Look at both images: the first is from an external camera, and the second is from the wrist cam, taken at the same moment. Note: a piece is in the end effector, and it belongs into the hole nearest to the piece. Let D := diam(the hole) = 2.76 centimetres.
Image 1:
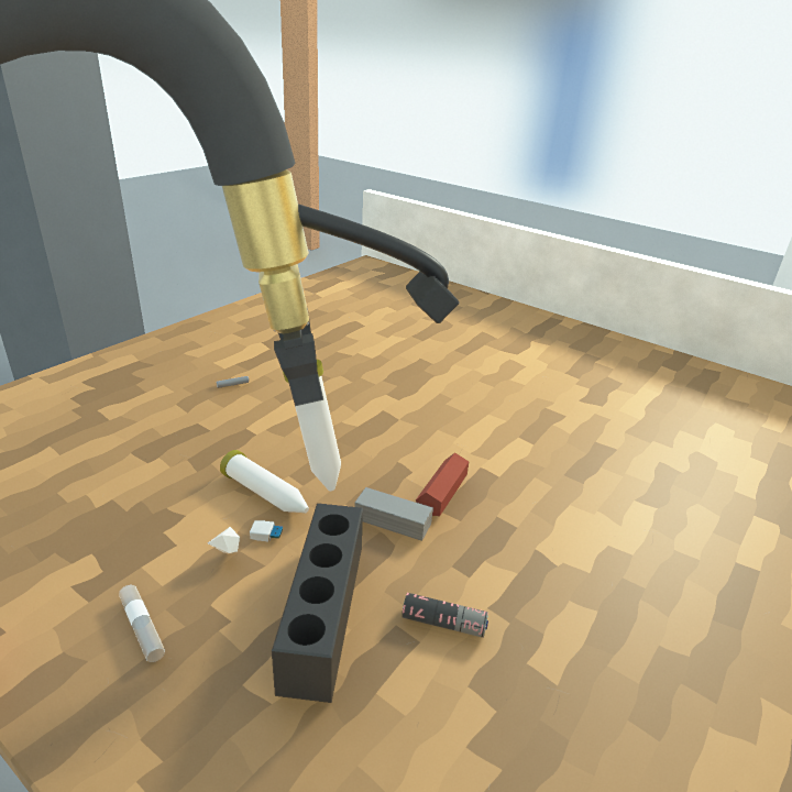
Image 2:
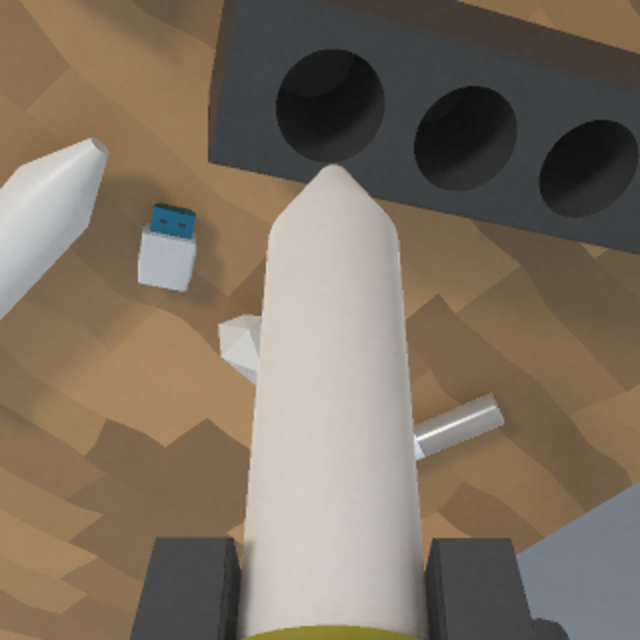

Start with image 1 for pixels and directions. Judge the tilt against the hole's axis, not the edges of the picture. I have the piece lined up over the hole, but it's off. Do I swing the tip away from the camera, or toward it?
Away from the camera.

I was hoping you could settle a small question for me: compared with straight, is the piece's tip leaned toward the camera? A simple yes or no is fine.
Yes

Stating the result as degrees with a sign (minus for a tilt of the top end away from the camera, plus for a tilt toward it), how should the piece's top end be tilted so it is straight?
+6°

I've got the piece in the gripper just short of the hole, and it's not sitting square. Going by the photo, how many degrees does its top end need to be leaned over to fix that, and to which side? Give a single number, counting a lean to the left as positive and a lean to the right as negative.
-11°

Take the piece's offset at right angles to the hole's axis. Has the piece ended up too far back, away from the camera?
Yes

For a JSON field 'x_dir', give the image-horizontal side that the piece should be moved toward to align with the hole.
right

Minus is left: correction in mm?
2.0 mm
